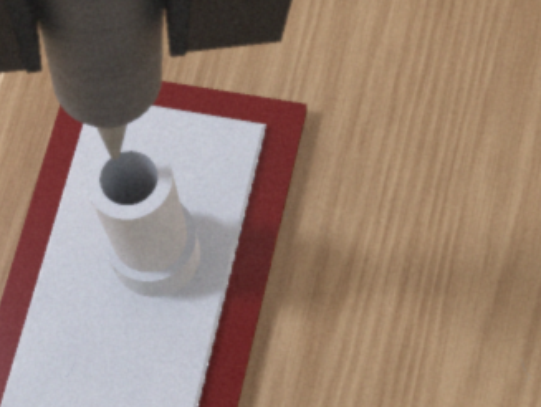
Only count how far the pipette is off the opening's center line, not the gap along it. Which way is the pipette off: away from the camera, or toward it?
away

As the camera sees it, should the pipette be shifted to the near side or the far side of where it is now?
the near side

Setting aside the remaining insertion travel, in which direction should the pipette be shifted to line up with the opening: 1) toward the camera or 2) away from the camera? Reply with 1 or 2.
1

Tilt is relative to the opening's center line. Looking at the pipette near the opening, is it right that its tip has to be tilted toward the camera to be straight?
Yes

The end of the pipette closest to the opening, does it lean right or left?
It leans left.

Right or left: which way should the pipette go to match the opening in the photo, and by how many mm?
Right, 1.0 mm

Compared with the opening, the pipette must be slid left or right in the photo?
Right

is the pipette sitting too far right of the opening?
no
